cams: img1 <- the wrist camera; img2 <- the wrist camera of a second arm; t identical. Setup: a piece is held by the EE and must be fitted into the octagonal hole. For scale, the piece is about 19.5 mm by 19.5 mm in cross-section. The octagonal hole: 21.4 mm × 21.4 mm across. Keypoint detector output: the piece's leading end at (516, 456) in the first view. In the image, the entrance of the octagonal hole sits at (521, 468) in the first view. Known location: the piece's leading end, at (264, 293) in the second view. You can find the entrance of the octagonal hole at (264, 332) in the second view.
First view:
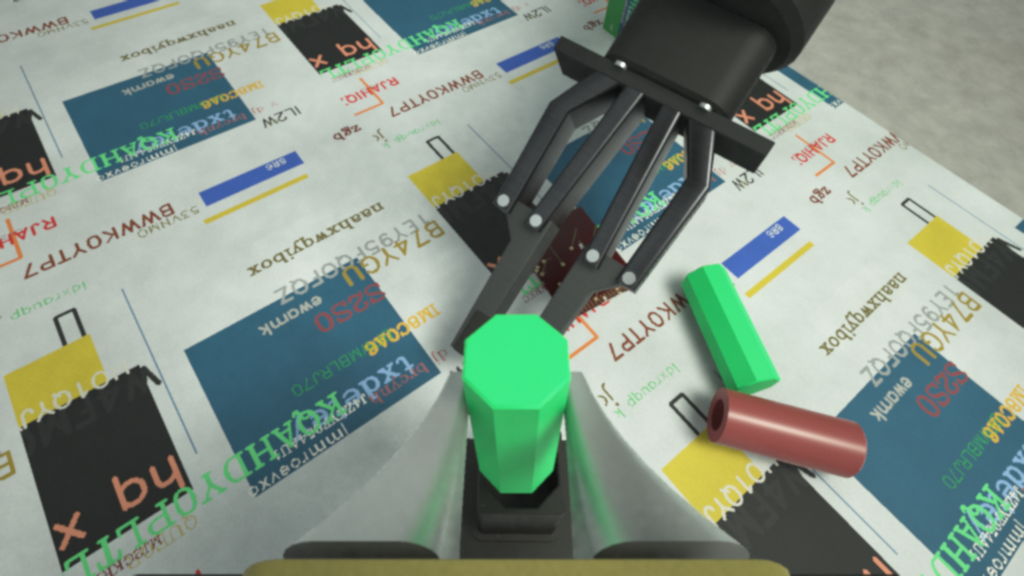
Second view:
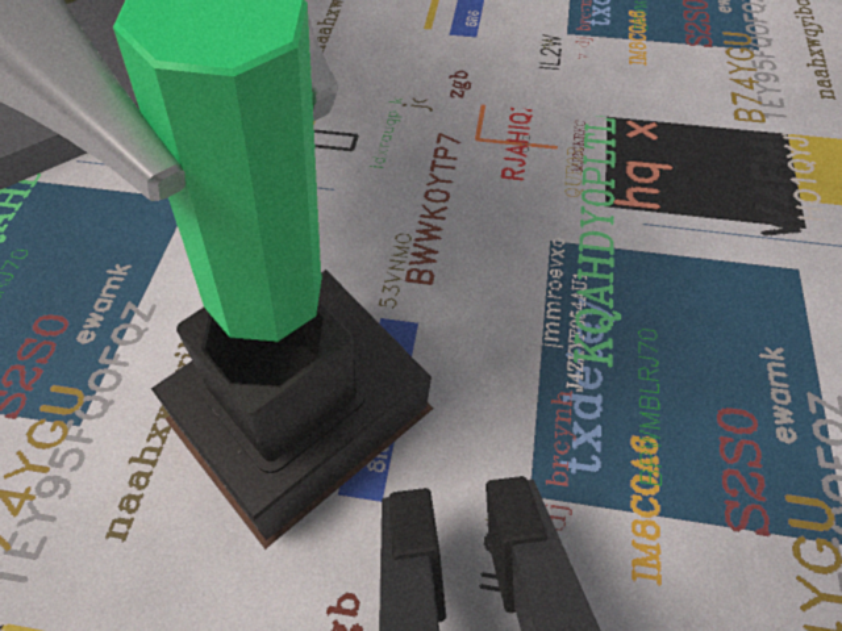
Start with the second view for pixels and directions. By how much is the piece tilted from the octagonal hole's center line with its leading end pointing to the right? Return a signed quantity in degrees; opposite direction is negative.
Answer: -3

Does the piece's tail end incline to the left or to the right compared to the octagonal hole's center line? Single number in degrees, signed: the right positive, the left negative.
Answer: 3

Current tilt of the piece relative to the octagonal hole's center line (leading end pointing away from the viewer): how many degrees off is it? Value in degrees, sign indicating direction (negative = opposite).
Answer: -1

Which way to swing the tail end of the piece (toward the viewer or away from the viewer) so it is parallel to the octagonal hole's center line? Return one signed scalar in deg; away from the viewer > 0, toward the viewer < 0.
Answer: -1

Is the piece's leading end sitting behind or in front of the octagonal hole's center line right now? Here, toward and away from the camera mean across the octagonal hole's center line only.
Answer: behind
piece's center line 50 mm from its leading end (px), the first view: (516, 372)
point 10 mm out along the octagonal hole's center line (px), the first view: (523, 457)
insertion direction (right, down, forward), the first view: [-0.06, 0.60, 0.80]
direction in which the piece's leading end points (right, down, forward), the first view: [0.00, 0.60, 0.80]
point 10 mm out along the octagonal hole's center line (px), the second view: (256, 305)
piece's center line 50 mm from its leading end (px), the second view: (221, 56)
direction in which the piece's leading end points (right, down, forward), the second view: [-0.09, 0.53, 0.84]
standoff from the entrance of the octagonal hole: 11.7 mm
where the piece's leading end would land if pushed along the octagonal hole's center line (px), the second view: (272, 325)
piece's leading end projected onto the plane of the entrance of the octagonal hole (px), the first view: (514, 469)

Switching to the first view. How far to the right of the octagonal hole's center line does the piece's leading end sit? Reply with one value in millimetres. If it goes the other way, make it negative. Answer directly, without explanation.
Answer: -2.0

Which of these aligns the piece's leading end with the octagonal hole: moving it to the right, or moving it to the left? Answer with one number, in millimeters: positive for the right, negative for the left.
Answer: 2.0

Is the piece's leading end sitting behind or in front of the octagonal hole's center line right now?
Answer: in front
